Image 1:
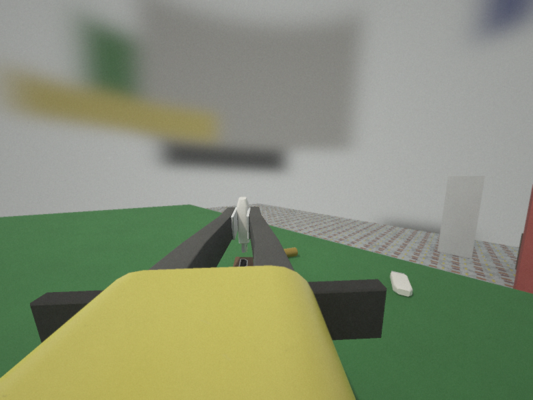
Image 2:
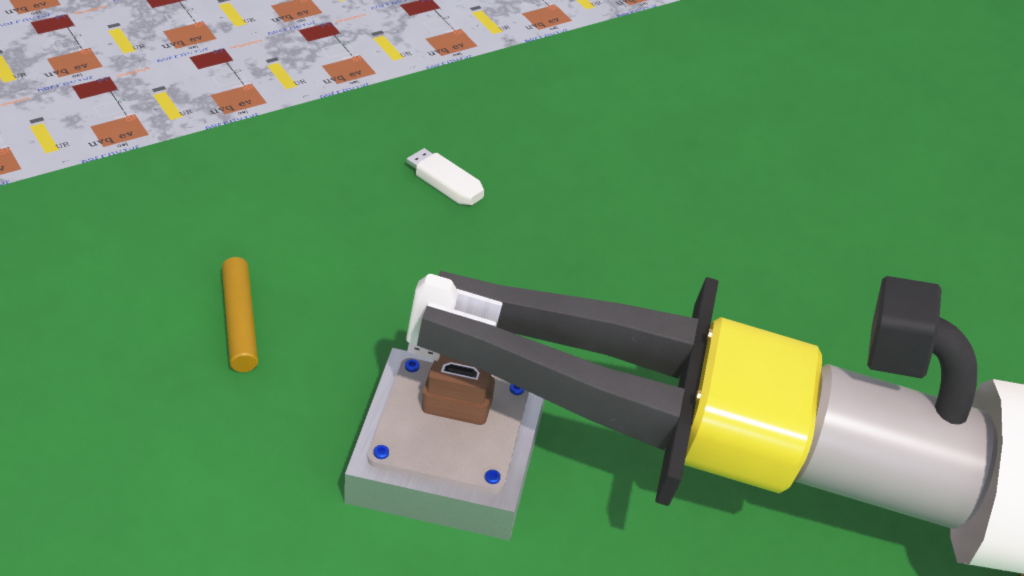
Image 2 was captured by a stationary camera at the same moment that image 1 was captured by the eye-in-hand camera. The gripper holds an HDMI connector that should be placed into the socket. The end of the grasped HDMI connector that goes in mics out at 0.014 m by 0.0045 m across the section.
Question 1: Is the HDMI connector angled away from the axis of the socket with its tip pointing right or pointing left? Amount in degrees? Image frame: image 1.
4.3° right
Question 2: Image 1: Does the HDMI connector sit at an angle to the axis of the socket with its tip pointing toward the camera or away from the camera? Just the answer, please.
Away
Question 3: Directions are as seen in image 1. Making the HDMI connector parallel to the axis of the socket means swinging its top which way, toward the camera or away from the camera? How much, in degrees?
5.3° away
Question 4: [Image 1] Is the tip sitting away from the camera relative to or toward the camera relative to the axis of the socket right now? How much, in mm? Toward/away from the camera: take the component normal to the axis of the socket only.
17.1 mm away
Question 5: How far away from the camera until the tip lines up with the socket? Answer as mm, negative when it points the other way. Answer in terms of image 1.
-17.1
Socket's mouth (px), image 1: (243, 262)
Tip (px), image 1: (244, 249)
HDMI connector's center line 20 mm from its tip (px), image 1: (243, 228)
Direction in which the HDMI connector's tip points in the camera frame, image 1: [0.02, 0.98, 0.21]
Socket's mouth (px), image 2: (460, 370)
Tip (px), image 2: (423, 353)
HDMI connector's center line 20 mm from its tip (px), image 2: (430, 324)
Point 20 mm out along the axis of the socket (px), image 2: (464, 338)
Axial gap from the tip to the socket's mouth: 5.7 mm
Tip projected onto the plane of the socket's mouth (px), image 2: (423, 362)
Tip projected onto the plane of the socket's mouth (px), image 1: (244, 255)
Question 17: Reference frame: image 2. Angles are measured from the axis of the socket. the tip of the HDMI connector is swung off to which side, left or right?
left
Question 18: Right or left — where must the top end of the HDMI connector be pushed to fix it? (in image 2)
It must be pushed to the left.
